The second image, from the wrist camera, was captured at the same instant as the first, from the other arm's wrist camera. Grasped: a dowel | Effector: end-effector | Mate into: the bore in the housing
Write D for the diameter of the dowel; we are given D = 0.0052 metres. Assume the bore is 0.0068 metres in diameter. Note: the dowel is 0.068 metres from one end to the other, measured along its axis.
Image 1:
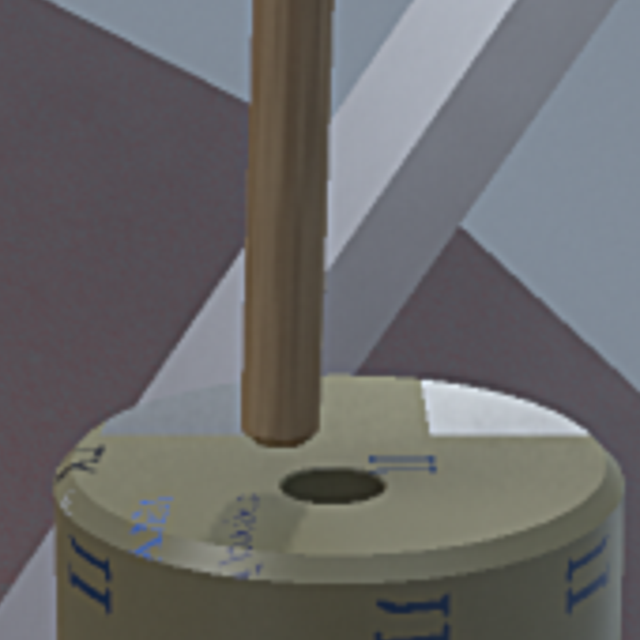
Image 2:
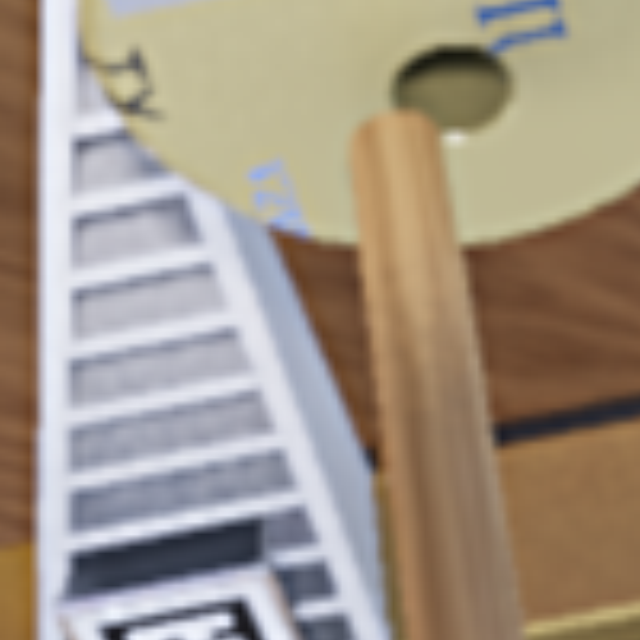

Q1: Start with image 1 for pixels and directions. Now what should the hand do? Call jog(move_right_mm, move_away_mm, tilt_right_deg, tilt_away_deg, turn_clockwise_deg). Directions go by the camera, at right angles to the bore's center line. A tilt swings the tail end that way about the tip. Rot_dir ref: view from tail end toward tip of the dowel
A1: jog(3.5, -0.3, -2, -1, 0)
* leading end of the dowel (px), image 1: (279, 440)
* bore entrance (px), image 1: (333, 484)
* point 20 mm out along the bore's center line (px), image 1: (332, 181)
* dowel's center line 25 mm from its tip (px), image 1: (291, 57)
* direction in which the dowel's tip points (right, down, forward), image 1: [-0.03, 0.99, 0.11]
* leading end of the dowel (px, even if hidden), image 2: (394, 136)
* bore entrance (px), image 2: (452, 92)
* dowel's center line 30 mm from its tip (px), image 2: (455, 561)
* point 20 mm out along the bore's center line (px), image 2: (485, 358)
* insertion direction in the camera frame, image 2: [-0.08, -0.58, 0.81]
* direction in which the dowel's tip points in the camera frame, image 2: [-0.11, -0.56, 0.82]
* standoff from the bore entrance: 2.9 mm
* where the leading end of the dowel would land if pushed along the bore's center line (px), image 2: (390, 101)
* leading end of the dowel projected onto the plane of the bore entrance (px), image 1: (280, 483)
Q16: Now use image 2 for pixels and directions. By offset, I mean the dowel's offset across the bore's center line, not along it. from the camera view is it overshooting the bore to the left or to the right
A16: to the left
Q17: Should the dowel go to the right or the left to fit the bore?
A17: It should go to the right.
